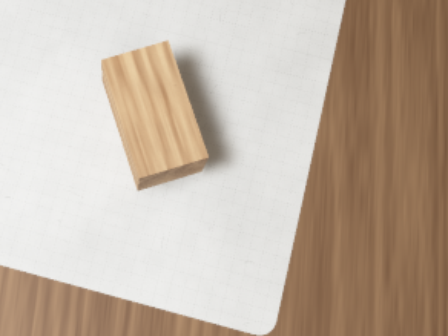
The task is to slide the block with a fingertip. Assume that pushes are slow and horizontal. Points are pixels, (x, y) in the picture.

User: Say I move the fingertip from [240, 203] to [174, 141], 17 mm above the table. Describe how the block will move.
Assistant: It slides along with almost no turn.
